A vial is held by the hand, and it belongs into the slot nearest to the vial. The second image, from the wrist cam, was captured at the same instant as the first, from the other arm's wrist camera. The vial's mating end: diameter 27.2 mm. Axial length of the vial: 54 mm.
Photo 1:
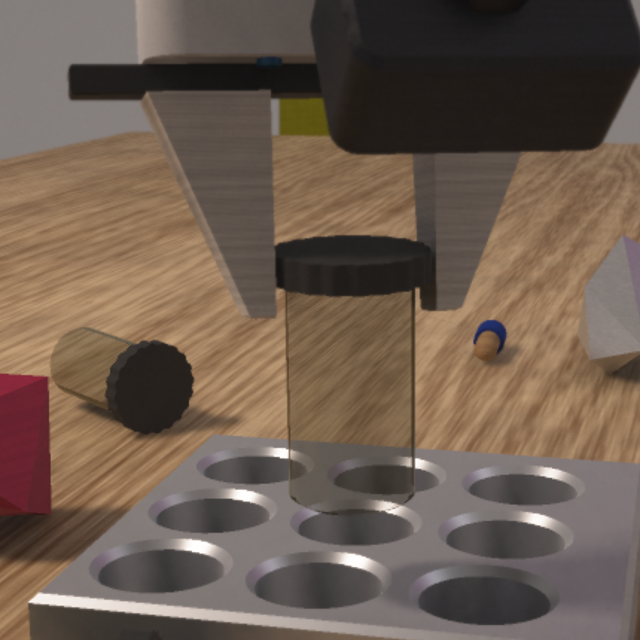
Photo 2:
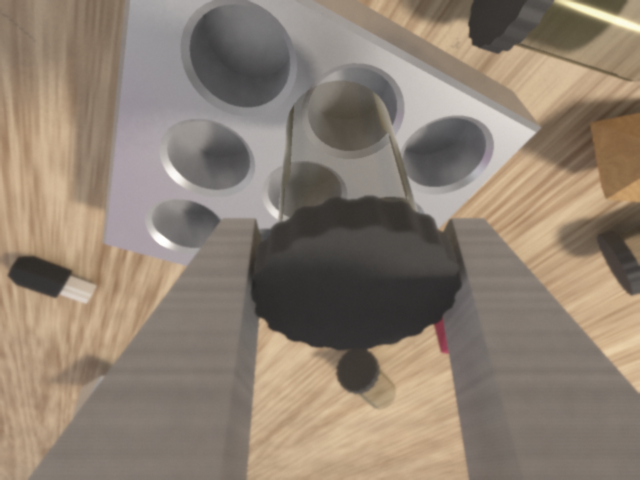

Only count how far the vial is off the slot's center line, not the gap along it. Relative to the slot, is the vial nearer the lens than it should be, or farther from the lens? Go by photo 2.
Nearer
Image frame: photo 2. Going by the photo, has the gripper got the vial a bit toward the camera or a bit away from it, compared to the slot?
A bit toward the camera, 8.6 mm.
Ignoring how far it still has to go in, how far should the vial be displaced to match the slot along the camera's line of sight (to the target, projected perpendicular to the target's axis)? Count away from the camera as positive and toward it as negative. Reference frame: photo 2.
+8.6 mm
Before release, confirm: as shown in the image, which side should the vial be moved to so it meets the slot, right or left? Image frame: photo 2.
Right
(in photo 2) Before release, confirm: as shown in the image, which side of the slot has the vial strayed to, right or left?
Left
